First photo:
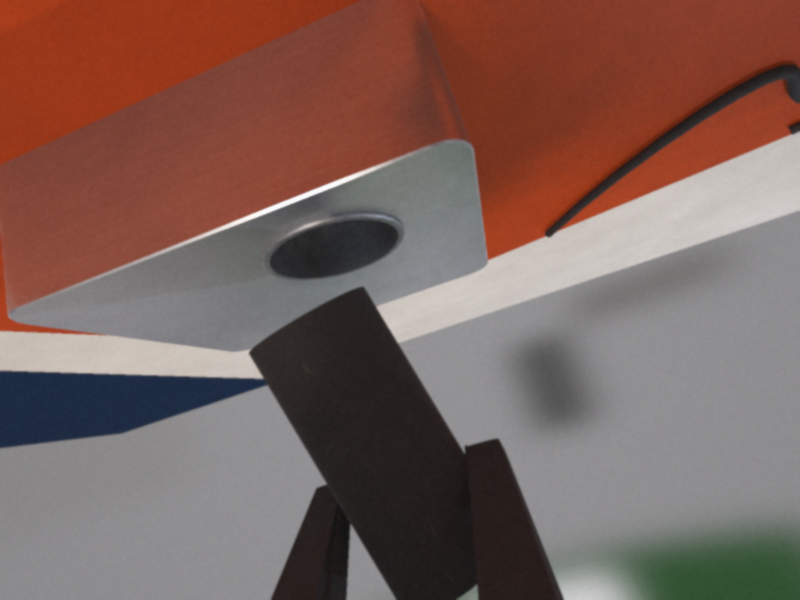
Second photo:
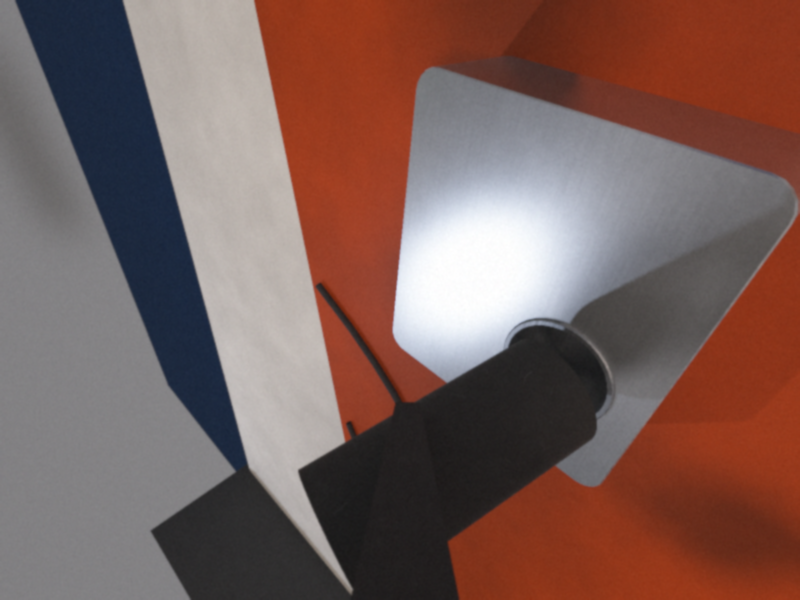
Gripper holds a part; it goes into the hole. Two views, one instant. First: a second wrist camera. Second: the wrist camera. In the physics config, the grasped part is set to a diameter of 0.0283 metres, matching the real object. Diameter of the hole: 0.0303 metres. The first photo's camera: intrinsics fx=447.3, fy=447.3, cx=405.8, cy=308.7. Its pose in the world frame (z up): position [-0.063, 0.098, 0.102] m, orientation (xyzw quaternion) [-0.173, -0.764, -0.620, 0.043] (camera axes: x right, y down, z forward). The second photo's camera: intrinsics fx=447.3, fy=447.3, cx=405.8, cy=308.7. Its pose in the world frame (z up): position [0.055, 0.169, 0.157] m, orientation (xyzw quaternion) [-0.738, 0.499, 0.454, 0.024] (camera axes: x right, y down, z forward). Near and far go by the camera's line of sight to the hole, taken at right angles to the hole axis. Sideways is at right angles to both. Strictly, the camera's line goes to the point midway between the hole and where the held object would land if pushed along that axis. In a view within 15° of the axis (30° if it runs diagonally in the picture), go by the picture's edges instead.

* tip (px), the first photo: [308, 320]
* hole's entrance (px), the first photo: [336, 252]
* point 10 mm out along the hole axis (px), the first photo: [346, 292]
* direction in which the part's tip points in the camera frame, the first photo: [-0.52, -0.86, 0.01]
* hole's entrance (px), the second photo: [553, 373]
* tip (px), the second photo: [550, 390]
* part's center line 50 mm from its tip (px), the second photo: [371, 505]
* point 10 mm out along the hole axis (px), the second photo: [534, 392]
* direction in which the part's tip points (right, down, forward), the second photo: [0.85, -0.43, 0.30]
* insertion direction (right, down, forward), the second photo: [0.69, -0.42, 0.59]
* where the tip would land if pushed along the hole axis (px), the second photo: [578, 361]
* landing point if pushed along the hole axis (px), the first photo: [293, 259]
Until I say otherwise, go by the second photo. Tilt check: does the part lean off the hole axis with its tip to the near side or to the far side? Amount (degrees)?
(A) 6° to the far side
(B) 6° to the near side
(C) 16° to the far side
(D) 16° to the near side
D
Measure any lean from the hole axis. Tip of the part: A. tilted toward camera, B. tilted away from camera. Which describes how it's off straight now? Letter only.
A
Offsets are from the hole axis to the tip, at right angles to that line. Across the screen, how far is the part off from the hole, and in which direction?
3 mm to the right
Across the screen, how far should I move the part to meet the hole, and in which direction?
3 mm to the left
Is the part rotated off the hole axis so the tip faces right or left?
right
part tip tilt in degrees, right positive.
11
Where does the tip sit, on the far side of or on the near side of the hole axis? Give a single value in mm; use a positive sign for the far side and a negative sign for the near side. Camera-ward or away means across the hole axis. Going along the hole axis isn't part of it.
-10
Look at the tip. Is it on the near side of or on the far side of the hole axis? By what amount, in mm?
near side, 10 mm
